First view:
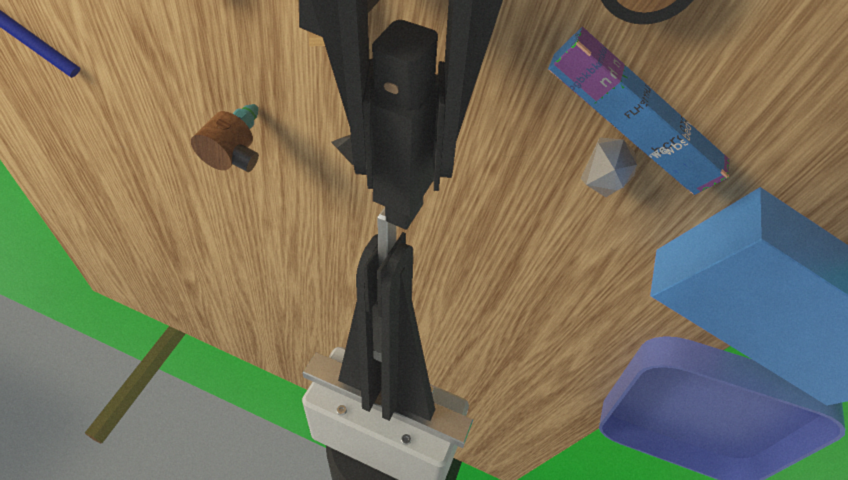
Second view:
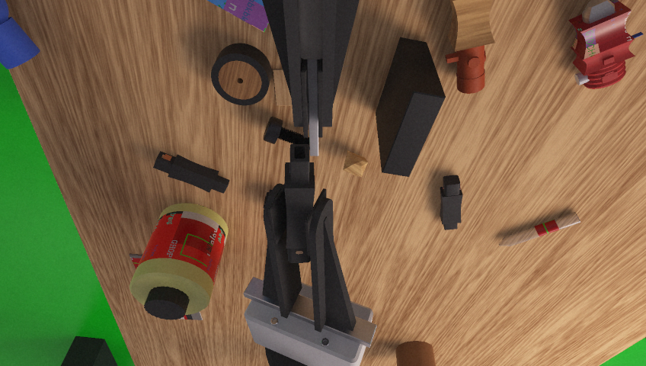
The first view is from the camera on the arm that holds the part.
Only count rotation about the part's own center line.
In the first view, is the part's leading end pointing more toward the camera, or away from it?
away
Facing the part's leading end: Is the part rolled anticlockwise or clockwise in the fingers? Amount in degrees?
anticlockwise, 25.6 degrees
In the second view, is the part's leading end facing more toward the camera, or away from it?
toward
